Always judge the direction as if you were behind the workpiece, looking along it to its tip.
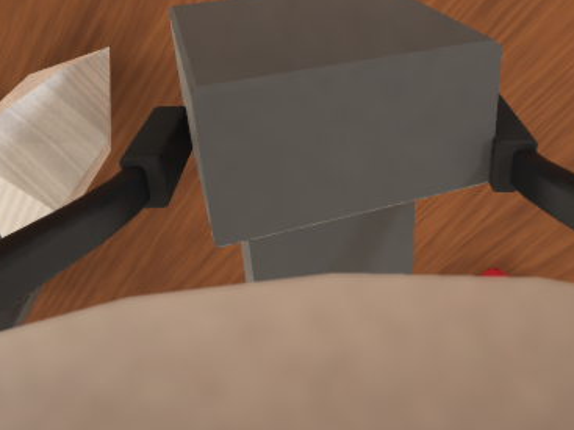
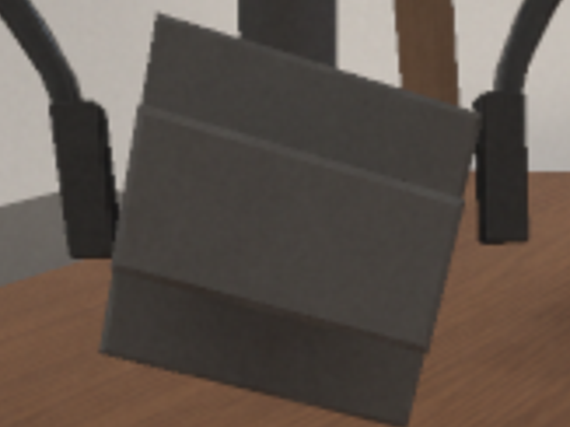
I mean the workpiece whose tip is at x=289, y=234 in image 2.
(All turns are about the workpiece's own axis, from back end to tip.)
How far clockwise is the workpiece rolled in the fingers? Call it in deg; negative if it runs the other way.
-17

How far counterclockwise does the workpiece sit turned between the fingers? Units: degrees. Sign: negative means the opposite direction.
17
